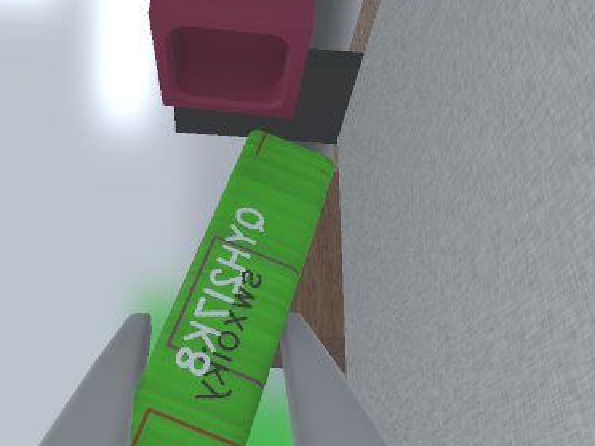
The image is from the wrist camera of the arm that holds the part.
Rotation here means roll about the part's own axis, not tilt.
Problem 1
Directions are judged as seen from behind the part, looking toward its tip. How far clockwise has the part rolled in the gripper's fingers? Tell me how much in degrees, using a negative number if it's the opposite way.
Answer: +12
